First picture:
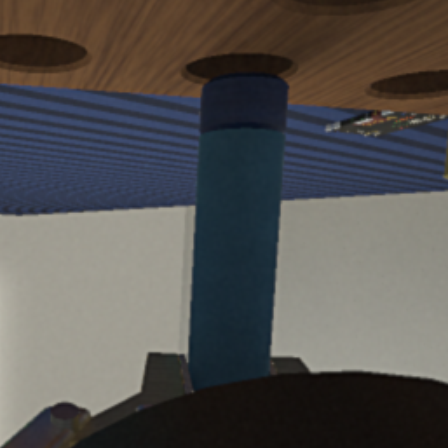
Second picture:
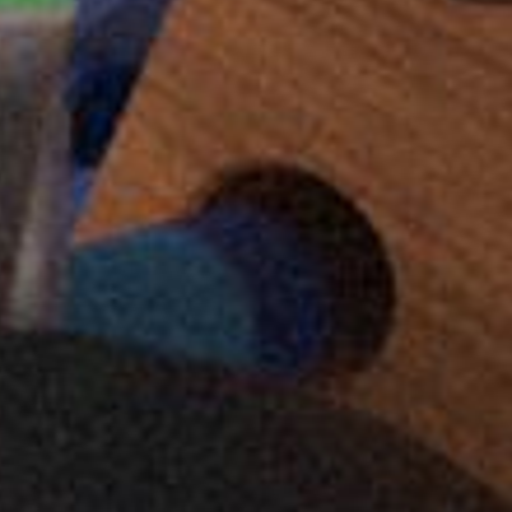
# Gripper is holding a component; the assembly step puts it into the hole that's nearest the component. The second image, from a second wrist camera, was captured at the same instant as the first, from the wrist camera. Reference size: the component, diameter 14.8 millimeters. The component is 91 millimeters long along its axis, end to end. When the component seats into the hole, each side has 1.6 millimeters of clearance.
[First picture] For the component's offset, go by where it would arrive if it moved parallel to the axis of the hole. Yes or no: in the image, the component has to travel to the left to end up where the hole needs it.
Yes

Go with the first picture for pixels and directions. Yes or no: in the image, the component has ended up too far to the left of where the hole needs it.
No

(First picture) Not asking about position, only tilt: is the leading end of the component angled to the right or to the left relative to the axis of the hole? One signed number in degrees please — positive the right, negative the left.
0.0
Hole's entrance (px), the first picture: (237, 71)
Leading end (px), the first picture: (244, 82)
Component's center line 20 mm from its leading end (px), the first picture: (237, 199)
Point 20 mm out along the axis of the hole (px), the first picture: (231, 189)
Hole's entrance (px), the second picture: (277, 276)
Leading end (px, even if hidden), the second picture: (254, 292)
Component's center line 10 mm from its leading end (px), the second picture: (160, 317)
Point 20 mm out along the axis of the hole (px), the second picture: (85, 326)
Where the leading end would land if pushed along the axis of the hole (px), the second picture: (270, 288)
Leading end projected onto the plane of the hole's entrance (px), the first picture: (245, 72)
